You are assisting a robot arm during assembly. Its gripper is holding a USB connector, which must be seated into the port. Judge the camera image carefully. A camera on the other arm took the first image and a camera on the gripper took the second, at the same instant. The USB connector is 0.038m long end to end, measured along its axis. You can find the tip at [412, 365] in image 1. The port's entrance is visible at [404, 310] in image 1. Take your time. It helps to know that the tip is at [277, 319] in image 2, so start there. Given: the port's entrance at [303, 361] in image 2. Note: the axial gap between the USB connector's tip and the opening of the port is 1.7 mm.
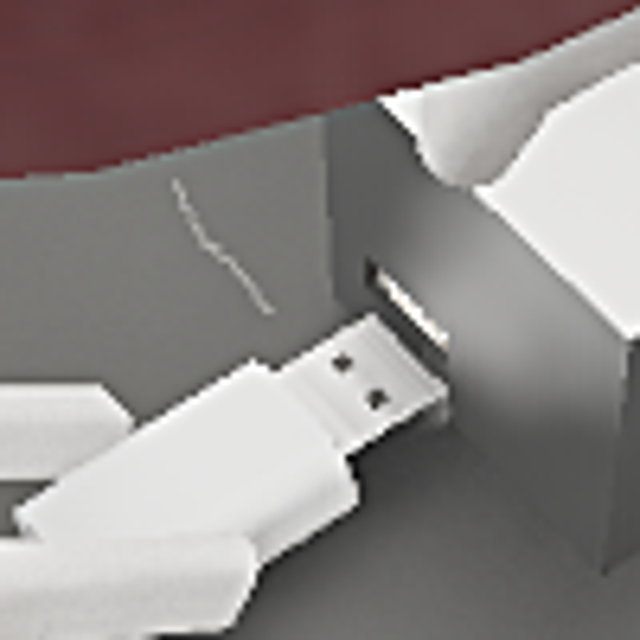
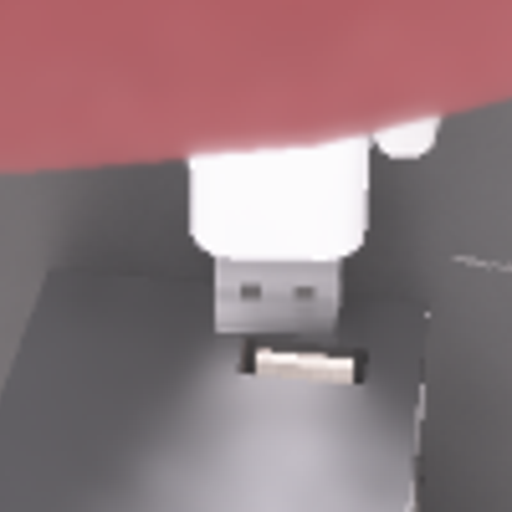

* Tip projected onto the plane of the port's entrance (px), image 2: [277, 331]
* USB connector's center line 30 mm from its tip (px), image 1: [139, 534]

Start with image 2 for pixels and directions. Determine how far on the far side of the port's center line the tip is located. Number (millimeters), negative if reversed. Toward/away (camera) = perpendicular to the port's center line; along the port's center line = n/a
4.2
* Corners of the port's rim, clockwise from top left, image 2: [245, 337], [369, 349], [364, 385], [236, 373]

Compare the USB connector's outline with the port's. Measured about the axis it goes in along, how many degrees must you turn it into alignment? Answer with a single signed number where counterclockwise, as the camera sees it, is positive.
-7 degrees

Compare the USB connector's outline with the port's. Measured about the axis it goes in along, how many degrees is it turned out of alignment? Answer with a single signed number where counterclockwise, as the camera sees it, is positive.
+7 degrees
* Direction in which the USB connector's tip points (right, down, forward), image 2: [-0.04, 0.77, 0.64]
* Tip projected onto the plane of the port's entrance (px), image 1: [426, 356]

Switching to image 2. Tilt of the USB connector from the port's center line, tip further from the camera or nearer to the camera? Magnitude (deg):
Nearer, 1 deg
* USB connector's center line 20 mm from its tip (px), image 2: [280, 160]

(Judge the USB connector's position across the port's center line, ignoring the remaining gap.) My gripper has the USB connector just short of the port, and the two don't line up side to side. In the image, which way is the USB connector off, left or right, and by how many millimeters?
Left, 2.6 mm

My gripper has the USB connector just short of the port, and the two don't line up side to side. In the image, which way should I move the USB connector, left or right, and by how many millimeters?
Right, 2.6 mm
